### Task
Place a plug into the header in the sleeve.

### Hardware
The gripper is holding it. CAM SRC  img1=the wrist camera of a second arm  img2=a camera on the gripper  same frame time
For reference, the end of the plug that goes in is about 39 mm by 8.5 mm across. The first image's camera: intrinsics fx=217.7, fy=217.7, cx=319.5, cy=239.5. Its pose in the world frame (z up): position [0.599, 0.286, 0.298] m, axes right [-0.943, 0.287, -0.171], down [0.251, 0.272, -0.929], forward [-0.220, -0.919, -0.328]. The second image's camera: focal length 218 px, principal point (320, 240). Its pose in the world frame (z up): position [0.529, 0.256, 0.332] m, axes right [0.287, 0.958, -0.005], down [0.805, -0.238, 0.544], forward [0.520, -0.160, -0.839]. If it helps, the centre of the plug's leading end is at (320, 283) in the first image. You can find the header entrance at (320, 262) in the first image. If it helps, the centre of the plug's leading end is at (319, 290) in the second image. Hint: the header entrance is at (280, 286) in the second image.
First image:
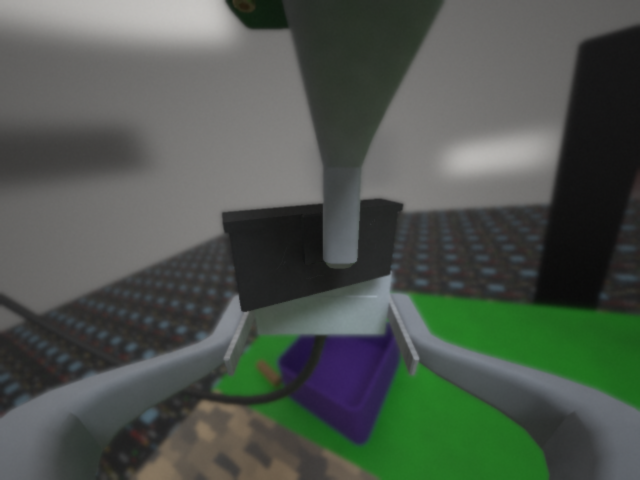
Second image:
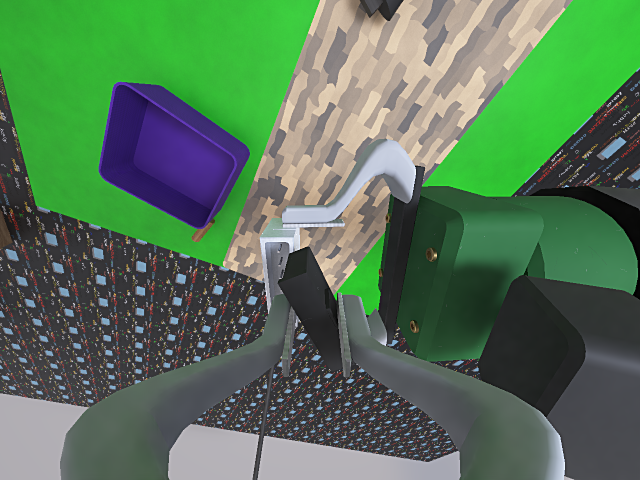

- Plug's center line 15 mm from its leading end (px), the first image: (319, 227)
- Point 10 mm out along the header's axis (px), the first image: (320, 233)
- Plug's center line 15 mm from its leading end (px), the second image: (320, 317)
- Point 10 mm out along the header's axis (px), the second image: (275, 303)
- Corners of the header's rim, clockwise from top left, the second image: (264, 242), (289, 242), (293, 324), (273, 324)
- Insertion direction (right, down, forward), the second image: [0.00, -0.40, 0.92]
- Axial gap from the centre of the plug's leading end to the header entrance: 1.7 mm
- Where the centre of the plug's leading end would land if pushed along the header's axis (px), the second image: (319, 287)
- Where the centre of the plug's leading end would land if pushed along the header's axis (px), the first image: (320, 289)
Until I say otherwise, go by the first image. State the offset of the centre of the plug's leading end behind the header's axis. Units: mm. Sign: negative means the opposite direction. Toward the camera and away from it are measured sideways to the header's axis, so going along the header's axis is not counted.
-15.8
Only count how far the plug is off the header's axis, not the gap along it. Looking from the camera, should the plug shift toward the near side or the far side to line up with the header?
Far side
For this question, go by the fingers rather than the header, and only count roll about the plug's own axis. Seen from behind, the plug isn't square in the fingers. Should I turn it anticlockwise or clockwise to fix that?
clockwise
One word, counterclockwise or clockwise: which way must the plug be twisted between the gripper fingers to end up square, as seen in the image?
clockwise
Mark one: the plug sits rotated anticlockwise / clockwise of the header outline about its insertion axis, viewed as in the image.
anticlockwise
